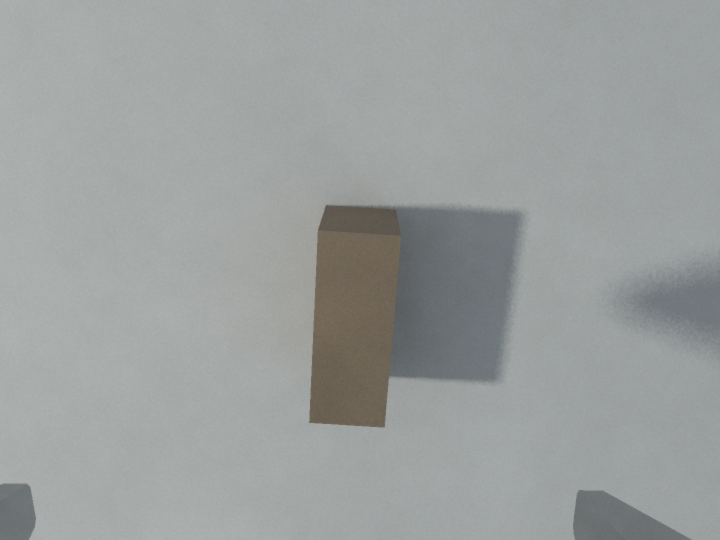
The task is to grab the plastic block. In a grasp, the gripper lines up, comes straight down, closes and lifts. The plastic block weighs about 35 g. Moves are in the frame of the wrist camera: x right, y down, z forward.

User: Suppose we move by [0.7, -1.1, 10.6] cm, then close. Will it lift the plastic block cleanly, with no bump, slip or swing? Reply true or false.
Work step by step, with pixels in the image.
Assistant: Open fingertips: [222, 349] and [486, 351]
Their height above the table: 0.3 cm
Way in: clear.
The fingers overlap it by 2.9 cm from their tips.
Width at the pads: 2.2 cm
Once gripped, the pads press on it head-on.
Weight: about 35 g
Center of mass: [354, 312], 1.8 cm horizontally from the middle of where it's gripped
The pads can hold that.
Answer: true

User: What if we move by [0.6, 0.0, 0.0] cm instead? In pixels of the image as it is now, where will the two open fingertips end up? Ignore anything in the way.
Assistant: [69, 502] and [611, 509]
